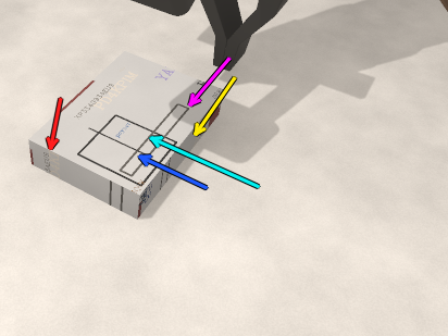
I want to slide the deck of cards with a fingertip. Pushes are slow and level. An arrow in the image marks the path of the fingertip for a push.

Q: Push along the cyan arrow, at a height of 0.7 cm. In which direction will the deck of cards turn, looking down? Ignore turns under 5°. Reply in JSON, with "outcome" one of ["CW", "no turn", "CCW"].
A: {"outcome": "no turn"}
